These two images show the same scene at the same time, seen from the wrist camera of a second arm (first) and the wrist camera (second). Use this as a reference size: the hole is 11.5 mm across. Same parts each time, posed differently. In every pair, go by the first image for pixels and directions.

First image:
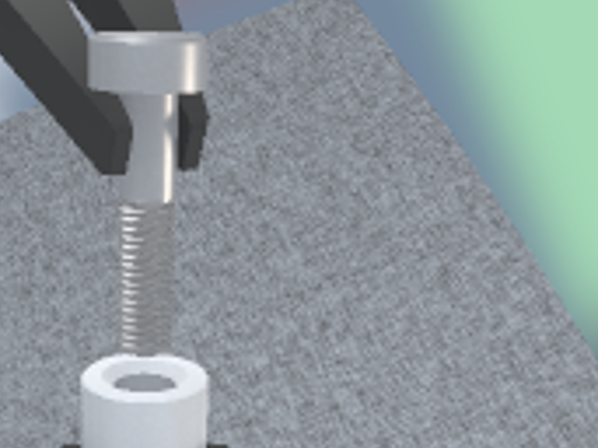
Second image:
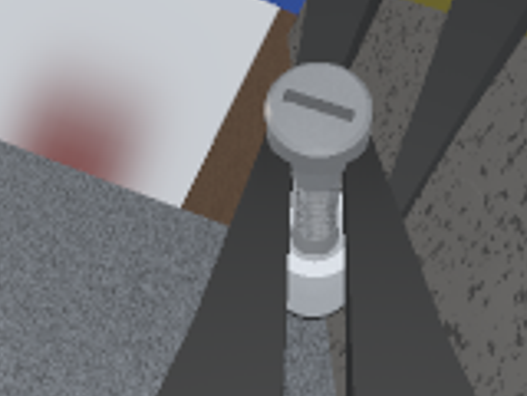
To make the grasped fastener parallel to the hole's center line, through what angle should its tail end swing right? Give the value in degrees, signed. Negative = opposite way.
0
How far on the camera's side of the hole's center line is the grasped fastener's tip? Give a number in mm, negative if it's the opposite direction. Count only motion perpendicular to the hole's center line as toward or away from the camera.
0.0
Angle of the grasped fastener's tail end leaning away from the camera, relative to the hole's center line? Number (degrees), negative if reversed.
0
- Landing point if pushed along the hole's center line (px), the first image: [144, 375]

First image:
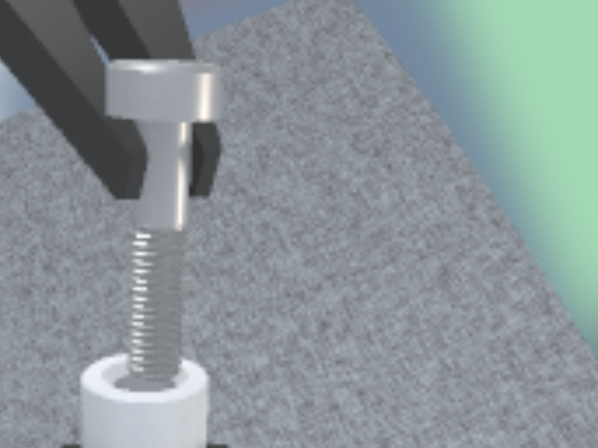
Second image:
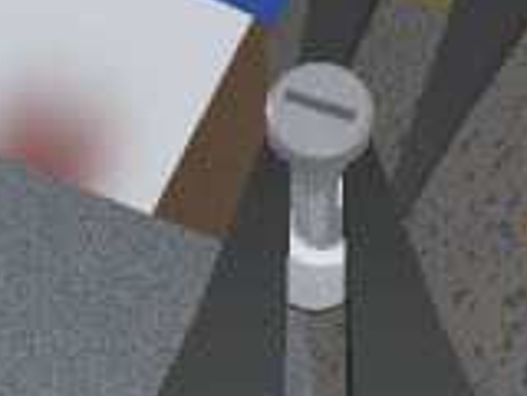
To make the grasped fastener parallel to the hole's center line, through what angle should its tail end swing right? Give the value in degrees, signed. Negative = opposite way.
-1
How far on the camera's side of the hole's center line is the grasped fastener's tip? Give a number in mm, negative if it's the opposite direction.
-1.4
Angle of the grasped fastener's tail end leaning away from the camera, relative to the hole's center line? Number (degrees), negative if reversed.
2
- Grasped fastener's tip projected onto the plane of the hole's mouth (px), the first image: [154, 372]

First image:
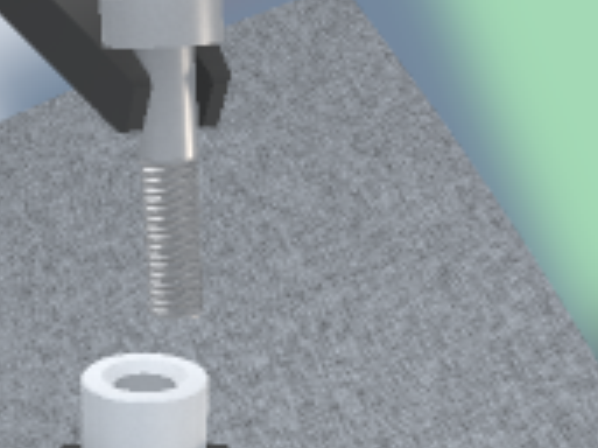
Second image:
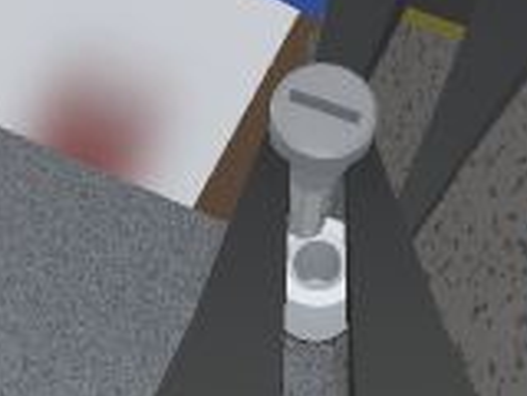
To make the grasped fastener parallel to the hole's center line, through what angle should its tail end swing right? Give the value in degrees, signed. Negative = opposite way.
3
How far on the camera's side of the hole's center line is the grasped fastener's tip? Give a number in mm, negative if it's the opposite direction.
3.2
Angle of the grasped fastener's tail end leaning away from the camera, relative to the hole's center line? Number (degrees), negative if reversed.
-1
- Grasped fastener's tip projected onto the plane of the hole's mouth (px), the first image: [174, 382]

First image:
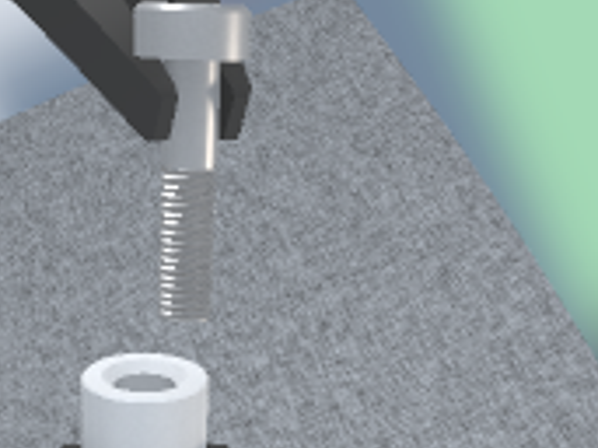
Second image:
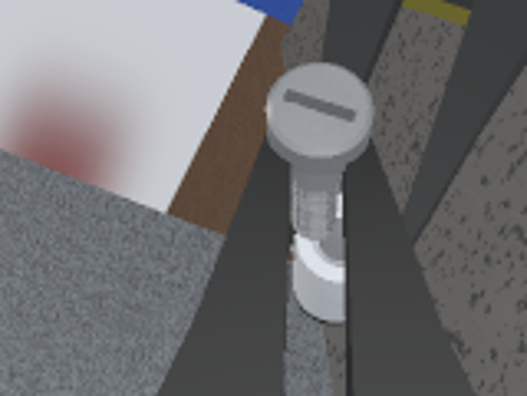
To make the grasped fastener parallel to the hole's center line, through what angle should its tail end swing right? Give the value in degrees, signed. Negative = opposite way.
-1
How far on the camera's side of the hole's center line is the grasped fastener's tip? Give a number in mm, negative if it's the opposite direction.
-3.0
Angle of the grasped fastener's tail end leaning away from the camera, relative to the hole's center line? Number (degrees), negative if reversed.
1
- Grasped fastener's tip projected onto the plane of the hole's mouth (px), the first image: [182, 369]

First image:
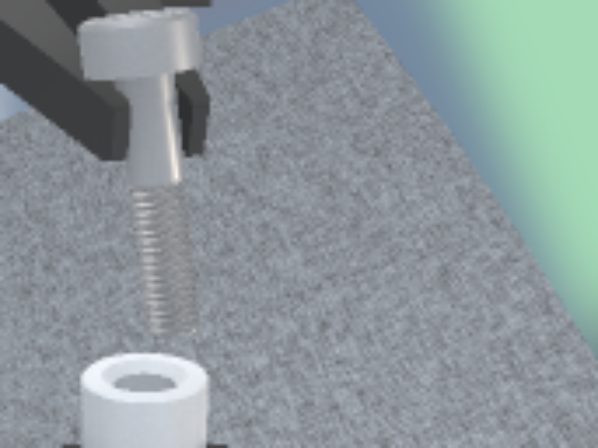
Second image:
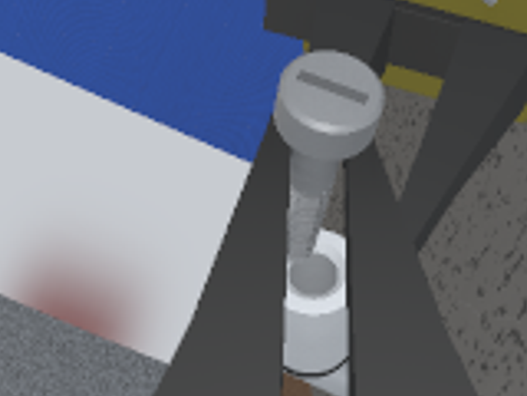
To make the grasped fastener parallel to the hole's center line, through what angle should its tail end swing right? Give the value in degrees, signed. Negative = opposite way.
7
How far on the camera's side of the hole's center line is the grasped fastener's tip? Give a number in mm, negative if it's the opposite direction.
-0.5
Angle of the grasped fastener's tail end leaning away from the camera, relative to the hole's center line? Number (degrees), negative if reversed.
-2
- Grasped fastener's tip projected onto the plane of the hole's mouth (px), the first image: [173, 374]
